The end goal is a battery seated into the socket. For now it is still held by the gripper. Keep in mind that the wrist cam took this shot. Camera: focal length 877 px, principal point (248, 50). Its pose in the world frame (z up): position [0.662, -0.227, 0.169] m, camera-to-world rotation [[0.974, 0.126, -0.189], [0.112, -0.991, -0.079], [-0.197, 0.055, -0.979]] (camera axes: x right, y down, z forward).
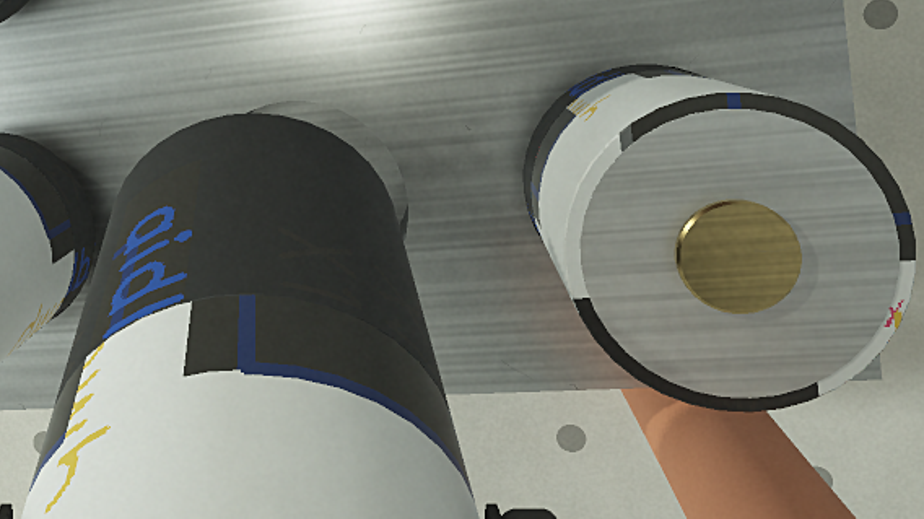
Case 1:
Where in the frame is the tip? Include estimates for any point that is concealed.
(253, 242)
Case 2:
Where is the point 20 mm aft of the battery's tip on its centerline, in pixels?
(252, 362)
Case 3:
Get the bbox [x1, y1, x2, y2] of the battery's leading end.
[110, 111, 397, 358]
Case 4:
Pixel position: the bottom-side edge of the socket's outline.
(297, 315)
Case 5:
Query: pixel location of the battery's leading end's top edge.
(253, 111)
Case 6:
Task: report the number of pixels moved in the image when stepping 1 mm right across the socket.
6.4
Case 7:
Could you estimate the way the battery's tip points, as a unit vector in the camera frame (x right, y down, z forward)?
[0.01, -0.36, 0.93]
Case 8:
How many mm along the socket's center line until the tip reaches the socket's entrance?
35.2 mm
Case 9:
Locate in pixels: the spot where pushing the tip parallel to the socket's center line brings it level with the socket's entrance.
(297, 180)
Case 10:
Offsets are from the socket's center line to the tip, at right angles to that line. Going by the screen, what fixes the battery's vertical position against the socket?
Bring it lower
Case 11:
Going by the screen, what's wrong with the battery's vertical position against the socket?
It's high
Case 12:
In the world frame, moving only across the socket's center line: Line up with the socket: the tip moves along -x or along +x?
+x
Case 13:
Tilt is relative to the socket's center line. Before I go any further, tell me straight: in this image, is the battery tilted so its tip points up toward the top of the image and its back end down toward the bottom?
Yes
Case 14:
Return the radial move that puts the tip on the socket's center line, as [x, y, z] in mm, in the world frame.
[0.6, -4.4, 0.0]
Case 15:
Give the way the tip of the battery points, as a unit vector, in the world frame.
[-0.21, 0.28, -0.94]
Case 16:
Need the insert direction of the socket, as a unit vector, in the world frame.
[0.00, 0.00, -1.00]
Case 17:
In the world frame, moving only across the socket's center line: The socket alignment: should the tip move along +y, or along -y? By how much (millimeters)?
-y, 4.4 mm
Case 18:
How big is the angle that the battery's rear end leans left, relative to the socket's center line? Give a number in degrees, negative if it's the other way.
-10.2
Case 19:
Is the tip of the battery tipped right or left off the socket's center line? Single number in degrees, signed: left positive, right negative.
10.2
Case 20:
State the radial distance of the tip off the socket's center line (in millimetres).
4.4 mm
